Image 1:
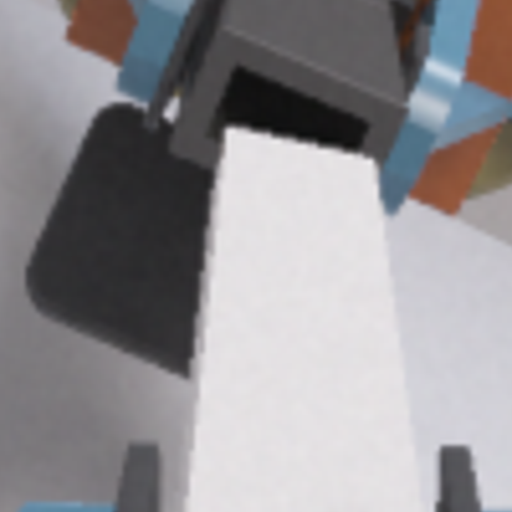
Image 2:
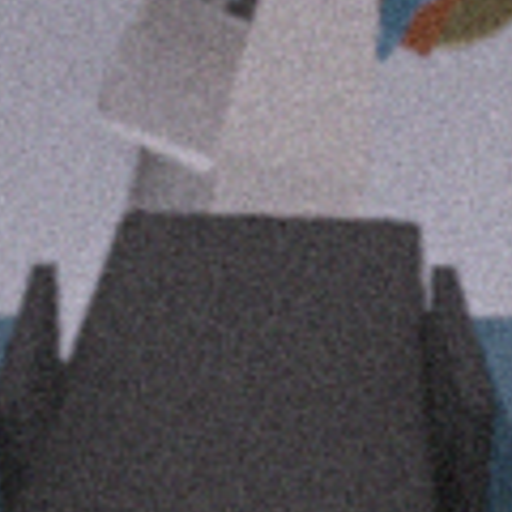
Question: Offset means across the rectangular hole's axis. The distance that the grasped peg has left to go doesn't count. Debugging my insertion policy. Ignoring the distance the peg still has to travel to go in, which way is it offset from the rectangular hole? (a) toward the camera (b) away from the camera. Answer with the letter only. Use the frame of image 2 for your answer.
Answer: b
